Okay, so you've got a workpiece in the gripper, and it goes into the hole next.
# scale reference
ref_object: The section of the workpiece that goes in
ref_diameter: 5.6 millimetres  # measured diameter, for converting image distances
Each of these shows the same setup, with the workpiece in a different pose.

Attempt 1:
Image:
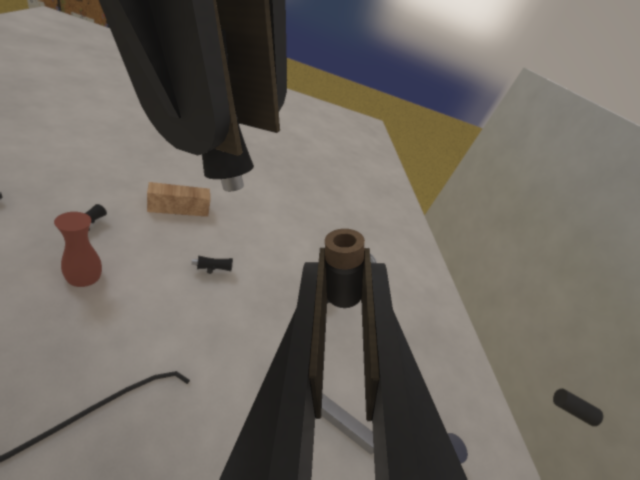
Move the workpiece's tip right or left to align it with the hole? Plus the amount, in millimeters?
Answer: 28.4 mm right
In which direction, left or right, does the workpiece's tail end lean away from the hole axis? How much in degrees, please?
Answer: 2° left
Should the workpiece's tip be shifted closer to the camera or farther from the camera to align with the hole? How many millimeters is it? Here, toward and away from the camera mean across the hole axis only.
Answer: 9.7 mm closer
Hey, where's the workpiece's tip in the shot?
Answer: (233, 187)
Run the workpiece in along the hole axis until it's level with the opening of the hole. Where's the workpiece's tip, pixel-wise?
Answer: (243, 231)

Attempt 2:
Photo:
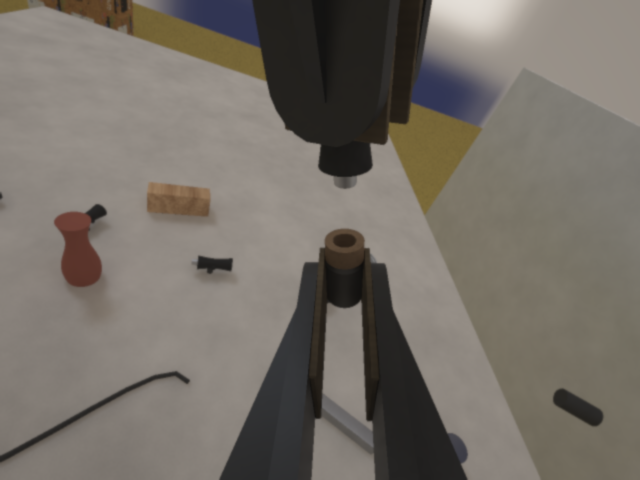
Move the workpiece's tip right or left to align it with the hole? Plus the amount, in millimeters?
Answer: 0.1 mm left
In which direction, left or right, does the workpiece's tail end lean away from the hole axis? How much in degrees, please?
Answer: 0°
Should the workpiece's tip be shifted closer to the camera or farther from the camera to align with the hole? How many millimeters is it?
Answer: 0.0 mm
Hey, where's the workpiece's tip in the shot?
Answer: (345, 183)
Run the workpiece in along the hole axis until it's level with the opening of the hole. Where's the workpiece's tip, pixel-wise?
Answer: (344, 240)

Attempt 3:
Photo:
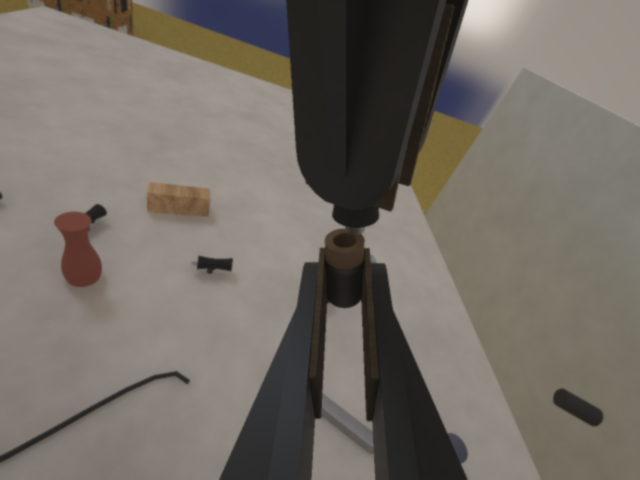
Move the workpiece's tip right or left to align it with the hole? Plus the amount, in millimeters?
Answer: 2.8 mm left
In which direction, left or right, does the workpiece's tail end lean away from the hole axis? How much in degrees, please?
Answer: 1° right
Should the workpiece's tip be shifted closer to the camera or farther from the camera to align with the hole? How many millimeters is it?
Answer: 2.9 mm closer
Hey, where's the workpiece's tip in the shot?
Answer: (354, 229)
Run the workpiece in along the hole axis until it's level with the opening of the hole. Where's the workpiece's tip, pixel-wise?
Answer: (354, 234)
